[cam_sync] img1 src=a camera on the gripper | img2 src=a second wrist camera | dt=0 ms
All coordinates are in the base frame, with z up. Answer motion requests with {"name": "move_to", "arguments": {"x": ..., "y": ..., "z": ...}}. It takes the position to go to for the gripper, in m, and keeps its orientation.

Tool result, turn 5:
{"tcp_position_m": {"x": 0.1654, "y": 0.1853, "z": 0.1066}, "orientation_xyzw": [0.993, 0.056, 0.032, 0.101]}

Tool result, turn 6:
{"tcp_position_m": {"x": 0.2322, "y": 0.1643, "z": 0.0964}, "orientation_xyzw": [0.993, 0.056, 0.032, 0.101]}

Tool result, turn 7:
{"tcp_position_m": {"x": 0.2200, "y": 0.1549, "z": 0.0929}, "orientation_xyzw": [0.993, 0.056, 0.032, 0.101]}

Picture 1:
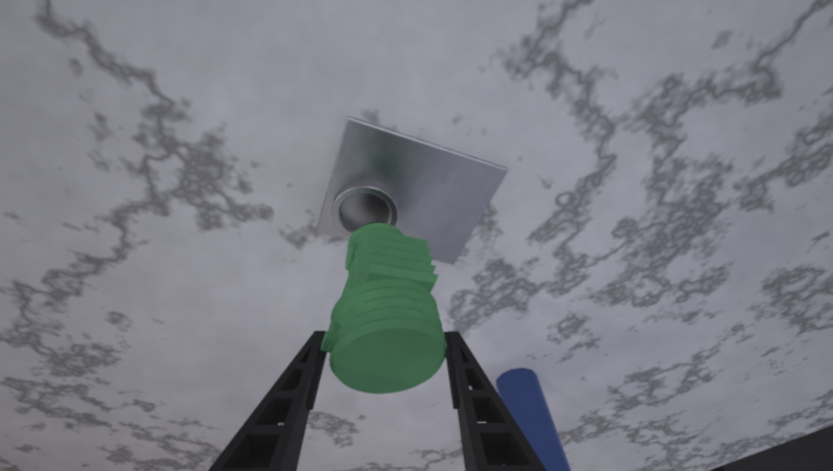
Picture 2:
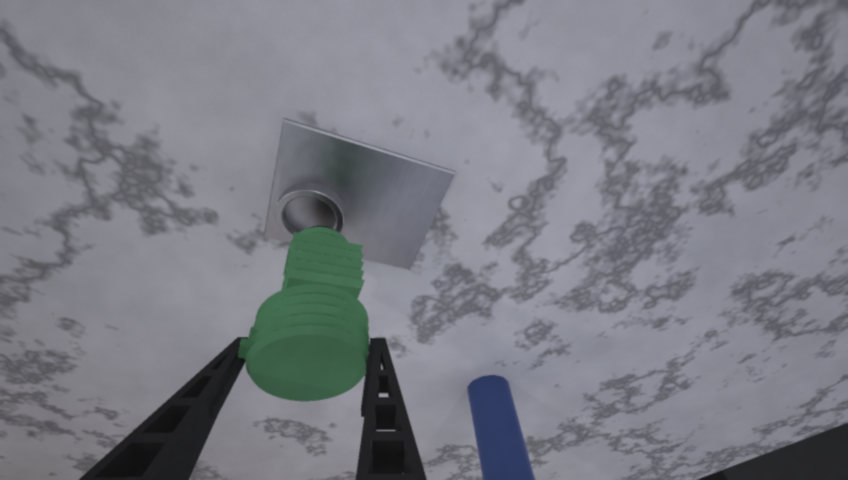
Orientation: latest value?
[0.993, 0.056, 0.032, 0.101]

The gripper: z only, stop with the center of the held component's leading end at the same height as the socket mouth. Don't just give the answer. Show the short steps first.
Now at {"x": 0.2200, "y": 0.1549, "z": 0.0929}
Move by {"x": 0.0000, "y": 0.0000, "z": -0.0109}
x: 0.2200 + 0.0000 = 0.2200
y: 0.1549 + 0.0000 = 0.1549
z: 0.0929 - 0.0109 = 0.0820
Answer: {"name": "move_to", "arguments": {"x": 0.2200, "y": 0.1549, "z": 0.0820}}

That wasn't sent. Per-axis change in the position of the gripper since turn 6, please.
{"x": -0.0122, "y": -0.0094, "z": -0.0035}
